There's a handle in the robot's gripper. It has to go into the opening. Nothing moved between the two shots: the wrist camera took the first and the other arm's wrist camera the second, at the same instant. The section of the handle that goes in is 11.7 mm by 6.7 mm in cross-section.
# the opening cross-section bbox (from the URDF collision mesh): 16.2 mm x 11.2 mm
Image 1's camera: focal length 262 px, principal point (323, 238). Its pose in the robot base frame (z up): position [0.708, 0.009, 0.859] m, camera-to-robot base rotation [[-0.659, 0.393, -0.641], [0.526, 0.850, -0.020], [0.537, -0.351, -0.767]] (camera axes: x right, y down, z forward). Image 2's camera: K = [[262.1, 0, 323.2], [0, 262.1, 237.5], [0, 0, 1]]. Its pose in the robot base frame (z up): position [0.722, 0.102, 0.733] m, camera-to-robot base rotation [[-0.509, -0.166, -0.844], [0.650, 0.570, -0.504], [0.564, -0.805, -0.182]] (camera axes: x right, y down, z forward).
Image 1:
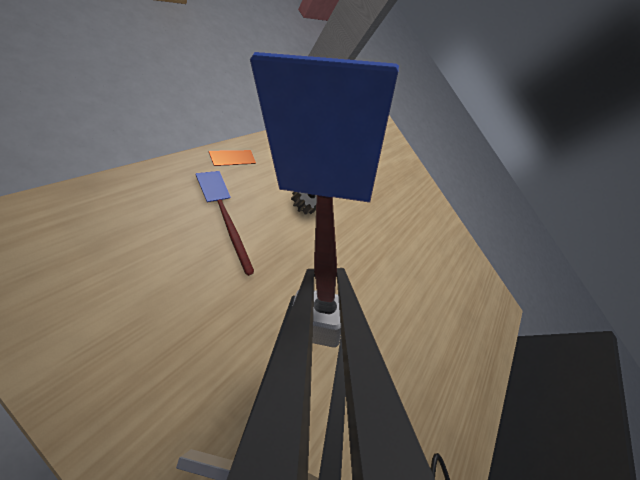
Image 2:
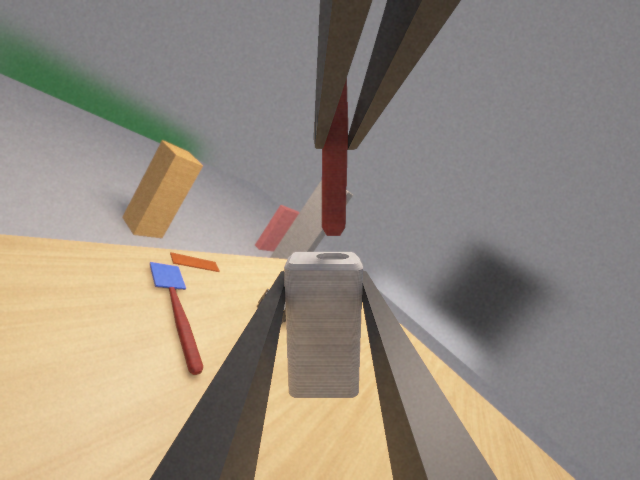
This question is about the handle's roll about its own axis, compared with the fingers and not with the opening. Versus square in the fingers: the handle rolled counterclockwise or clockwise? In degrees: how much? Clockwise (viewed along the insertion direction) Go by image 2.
12 deg clockwise
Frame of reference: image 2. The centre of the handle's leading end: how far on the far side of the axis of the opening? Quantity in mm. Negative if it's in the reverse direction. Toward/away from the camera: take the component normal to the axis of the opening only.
+1.5
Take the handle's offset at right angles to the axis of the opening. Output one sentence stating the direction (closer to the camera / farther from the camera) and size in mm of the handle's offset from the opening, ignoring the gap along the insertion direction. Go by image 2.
The handle is 1.5 mm farther from the camera.
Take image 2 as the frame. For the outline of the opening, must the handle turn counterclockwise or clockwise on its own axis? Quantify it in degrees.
0 deg
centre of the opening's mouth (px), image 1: (325, 305)
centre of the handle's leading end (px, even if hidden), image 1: (325, 298)
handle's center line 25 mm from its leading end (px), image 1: (325, 284)
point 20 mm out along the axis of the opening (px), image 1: (324, 295)
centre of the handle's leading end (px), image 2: (333, 235)
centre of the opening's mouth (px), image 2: (332, 256)
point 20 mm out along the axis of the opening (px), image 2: (333, 215)
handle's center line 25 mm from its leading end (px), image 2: (334, 182)
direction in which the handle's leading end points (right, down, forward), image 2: [-0.01, 0.98, 0.22]
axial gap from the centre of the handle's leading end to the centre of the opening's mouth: 10.2 mm
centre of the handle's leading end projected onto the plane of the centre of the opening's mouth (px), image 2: (333, 255)
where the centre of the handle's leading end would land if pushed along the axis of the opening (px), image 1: (326, 303)
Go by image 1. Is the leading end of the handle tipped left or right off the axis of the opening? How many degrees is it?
0 deg
